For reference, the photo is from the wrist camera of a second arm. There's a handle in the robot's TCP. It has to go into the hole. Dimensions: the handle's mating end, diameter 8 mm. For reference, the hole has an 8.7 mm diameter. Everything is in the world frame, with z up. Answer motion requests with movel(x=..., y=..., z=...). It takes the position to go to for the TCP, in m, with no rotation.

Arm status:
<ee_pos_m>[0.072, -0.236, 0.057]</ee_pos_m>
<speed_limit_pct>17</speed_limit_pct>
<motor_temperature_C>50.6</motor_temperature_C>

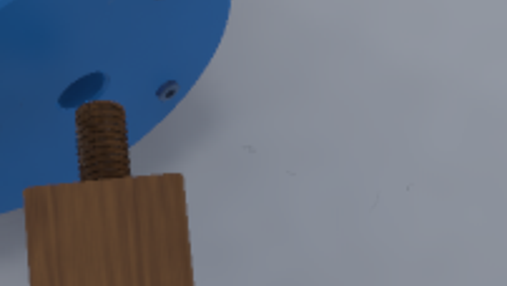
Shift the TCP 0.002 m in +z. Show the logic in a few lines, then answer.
Now at [0.072, -0.236, 0.057]
Move by [0.000, 0.000, 0.002]
x: 0.072 + 0.000 = 0.072
y: -0.236 + 0.000 = -0.236
z: 0.057 + 0.002 = 0.059
=> movel(x=0.072, y=-0.236, z=0.059)
